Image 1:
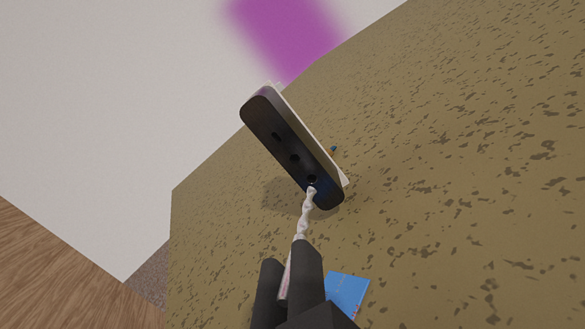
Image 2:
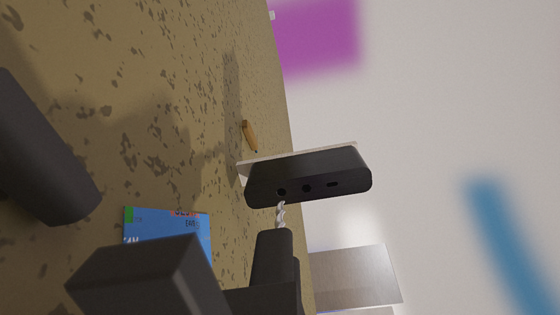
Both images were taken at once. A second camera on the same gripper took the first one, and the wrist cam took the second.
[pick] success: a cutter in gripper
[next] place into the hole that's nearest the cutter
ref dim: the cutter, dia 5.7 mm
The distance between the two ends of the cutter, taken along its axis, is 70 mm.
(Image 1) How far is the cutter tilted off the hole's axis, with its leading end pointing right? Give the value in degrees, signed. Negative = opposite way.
10
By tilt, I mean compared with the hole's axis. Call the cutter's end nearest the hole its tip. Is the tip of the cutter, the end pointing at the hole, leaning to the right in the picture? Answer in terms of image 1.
Yes
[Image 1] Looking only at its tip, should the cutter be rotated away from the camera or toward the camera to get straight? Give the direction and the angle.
Away from the camera, 3°
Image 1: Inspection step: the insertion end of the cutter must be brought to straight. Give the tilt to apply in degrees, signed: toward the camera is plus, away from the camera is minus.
-3°
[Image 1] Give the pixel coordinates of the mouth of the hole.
(311, 179)
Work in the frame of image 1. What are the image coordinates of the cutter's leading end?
(312, 189)
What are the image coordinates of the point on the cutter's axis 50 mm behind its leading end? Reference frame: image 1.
(295, 257)
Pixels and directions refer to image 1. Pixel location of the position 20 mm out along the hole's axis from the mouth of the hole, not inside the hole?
(313, 196)
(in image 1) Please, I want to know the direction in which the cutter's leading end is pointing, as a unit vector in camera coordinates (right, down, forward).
[0.20, -0.47, 0.86]
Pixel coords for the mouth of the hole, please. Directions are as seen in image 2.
(281, 192)
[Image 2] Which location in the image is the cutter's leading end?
(280, 203)
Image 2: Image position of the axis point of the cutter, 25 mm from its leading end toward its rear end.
(280, 222)
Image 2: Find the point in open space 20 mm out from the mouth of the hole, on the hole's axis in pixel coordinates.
(280, 210)
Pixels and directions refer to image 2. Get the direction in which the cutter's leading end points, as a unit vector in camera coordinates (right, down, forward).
[0.02, -0.24, 0.97]
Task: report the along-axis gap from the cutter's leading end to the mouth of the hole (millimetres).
12.3 mm
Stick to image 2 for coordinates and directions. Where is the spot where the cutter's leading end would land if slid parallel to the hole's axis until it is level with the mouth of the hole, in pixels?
(281, 192)
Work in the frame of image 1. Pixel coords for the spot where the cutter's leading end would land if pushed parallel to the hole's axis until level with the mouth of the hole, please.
(311, 179)
